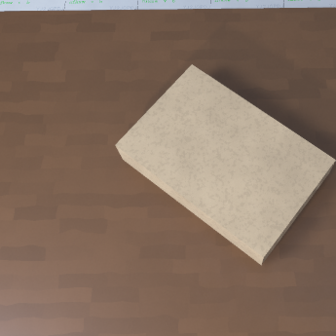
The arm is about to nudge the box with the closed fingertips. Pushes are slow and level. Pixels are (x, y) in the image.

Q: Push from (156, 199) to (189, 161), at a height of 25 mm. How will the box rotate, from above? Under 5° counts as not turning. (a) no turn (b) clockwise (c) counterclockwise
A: b
